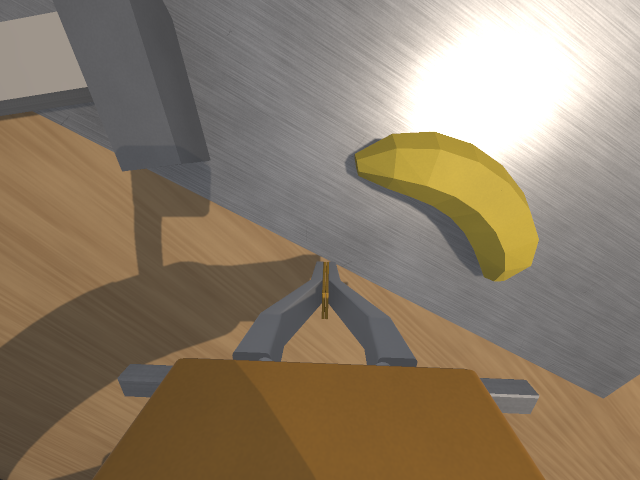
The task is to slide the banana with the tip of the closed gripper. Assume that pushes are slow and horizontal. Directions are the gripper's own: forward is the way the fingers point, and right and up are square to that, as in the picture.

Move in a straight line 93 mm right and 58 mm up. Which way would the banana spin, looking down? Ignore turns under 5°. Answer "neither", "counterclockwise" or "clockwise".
clockwise
